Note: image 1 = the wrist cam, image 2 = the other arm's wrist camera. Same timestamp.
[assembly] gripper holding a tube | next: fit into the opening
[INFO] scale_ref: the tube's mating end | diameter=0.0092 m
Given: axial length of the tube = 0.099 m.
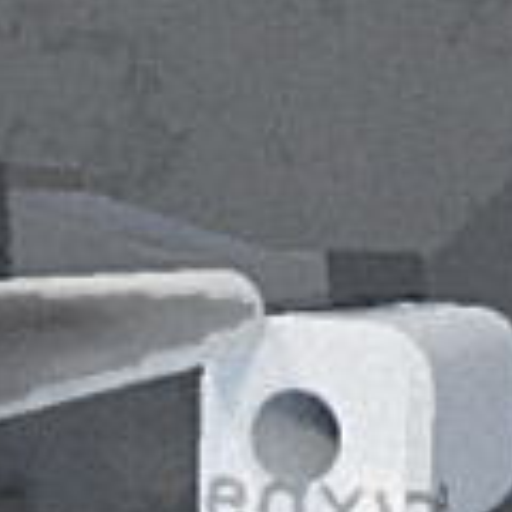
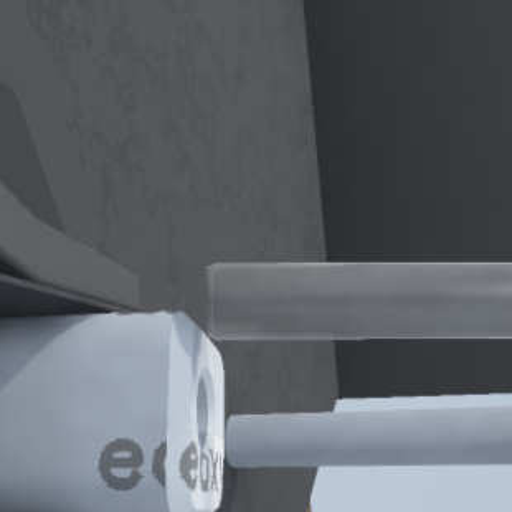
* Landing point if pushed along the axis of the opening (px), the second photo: (195, 302)
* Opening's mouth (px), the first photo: (292, 438)
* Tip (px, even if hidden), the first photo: (223, 313)
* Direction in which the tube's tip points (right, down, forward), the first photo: [0.22, -0.03, 0.97]
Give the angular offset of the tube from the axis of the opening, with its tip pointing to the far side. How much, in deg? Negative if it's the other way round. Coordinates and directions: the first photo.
+6.8
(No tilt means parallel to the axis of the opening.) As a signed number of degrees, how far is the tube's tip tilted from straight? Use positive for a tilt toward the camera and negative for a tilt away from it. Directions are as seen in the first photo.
-6.8°
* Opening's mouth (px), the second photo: (206, 413)
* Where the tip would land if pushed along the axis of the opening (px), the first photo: (228, 313)
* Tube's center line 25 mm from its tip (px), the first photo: (146, 325)
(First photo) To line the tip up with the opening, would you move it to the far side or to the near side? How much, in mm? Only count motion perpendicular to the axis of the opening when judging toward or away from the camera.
Near side, 4 mm
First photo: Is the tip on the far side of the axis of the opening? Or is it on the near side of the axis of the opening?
Far side
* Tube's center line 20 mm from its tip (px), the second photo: (372, 301)
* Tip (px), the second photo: (208, 301)
